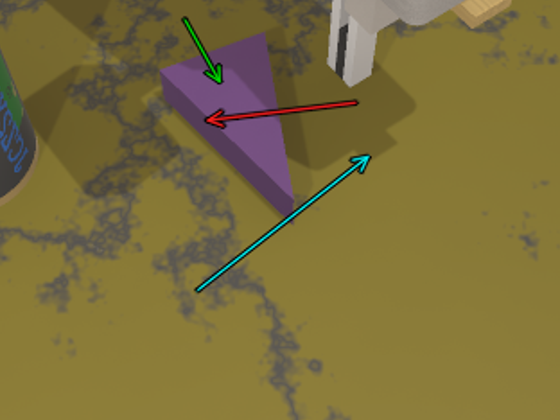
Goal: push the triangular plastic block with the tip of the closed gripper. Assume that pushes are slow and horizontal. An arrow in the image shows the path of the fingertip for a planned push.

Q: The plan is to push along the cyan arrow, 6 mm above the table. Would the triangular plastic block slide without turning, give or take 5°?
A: No.
